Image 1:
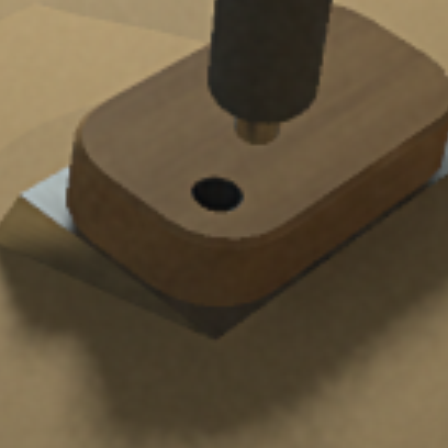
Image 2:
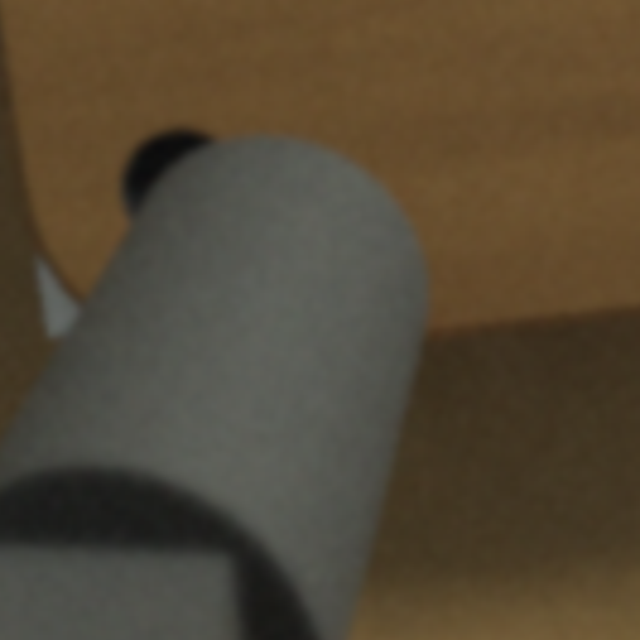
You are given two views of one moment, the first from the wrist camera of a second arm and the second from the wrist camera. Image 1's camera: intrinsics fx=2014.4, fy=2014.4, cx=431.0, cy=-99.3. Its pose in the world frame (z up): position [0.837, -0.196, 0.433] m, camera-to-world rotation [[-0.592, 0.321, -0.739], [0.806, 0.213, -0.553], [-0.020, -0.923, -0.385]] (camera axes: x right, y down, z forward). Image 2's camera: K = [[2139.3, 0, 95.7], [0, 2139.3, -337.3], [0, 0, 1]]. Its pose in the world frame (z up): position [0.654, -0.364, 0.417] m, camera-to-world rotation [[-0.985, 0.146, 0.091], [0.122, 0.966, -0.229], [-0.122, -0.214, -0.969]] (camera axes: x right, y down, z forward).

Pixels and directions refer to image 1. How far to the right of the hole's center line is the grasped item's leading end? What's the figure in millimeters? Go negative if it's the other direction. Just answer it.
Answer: +3.5
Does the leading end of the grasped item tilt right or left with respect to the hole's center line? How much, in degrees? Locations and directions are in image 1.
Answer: 3° right
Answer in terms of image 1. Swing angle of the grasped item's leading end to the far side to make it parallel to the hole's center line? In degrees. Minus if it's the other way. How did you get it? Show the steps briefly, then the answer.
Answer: Leading end at [257, 127]
20 mm back along its center line: [269, 29]
If it were straight, that would be at [281, 10]
The difference has a component of 17.9 px to the near side
At about 4.5 px/mm, that's 17.9 / 4.5 = 4.0 mm
Its back end leans asin(4.0 / 20) = 12° that way, so its leading end points to the far side
So: -12
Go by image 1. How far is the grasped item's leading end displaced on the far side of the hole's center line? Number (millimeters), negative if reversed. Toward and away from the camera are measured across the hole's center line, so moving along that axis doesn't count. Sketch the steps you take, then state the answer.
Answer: Image 1: leading end at [257, 127], hole at [217, 194]
Image 2: leading end at [309, 201], hole at [182, 189]
Let g be the gap along the axis, d the offset away from image 1's camera, and s the offset to the right in image 1
s ≈ 3.5 mm
In image 1 it looks 9.7 mm out along the axis: 0.76 g + 0.65 d - 0.01 s = 9.7
In image 2 it looks -0.4 mm out along the axis: 0.3 g - 0.74 d + 0.6 s = -0.4
Solving: g = 7.4 mm, d = 6.4 mm
So: +6.4
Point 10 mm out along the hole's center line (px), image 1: [228, 137]
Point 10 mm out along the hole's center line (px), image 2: [173, 248]
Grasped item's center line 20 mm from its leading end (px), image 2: [234, 381]
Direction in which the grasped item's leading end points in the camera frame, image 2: [0.26, -0.16, 0.95]
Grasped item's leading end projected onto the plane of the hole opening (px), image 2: [306, 160]
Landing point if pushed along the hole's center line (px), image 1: [248, 169]
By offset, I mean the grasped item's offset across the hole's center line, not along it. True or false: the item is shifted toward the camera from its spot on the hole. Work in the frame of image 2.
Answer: True
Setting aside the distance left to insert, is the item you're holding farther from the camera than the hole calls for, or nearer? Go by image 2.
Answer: Nearer
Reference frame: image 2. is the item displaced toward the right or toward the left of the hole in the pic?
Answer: toward the right
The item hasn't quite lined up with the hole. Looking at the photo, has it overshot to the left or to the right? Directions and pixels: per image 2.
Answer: It has overshot to the right.
